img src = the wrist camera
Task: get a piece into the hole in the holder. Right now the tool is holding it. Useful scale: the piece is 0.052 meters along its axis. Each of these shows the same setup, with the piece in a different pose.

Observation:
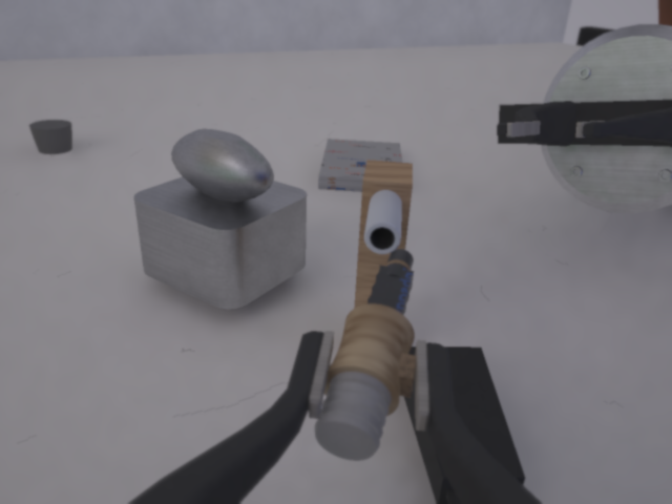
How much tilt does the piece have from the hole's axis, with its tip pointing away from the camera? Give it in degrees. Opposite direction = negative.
-11.1

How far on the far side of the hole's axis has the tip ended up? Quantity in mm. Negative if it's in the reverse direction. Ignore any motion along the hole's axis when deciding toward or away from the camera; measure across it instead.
+1.2

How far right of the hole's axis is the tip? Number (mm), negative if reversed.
+5.0

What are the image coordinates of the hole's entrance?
[382, 238]

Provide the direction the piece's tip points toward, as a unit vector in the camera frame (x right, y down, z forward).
[0.26, -0.61, 0.75]

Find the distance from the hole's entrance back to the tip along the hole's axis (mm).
7.9 mm

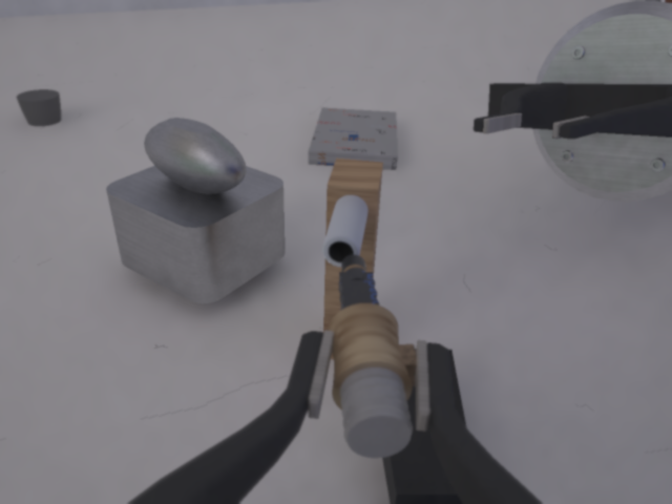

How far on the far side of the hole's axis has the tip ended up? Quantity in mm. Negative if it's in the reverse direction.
+1.5

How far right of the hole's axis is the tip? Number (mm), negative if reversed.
+3.7

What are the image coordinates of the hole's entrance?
[340, 252]

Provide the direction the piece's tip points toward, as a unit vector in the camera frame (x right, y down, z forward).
[-0.07, -0.56, 0.83]

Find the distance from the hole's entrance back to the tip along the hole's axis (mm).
1.6 mm

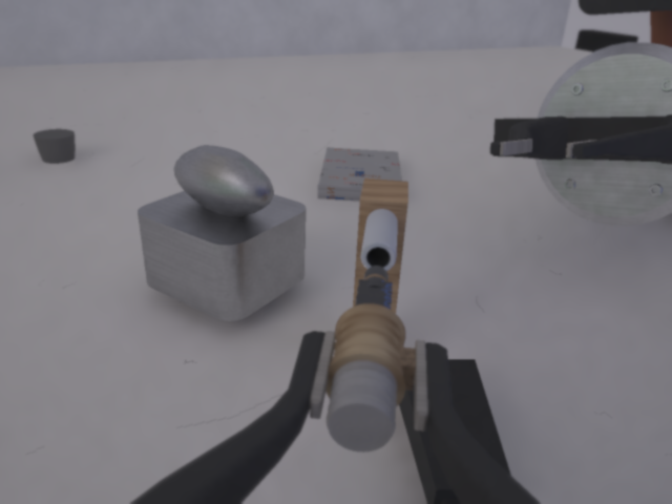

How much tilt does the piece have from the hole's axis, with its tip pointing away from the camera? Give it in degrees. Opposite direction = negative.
0.0

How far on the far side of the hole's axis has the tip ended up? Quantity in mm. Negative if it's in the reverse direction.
0.0

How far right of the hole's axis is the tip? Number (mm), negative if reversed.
0.0

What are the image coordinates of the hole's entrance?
[378, 257]

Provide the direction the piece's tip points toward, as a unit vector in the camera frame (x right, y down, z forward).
[0.10, -0.47, 0.88]

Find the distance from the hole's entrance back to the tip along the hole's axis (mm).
9.7 mm

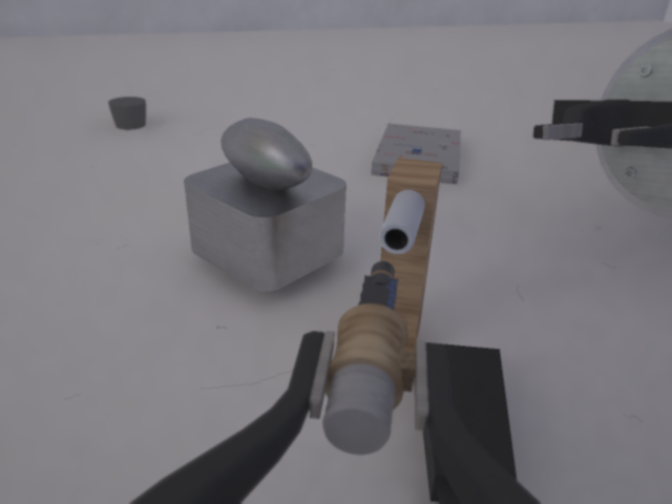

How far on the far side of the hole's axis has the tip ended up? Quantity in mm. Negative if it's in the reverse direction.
+3.0

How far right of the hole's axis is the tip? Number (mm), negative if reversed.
-0.3

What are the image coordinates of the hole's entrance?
[396, 239]

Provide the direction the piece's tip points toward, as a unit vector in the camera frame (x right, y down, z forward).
[0.15, -0.51, 0.85]

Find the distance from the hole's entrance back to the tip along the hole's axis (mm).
11.8 mm
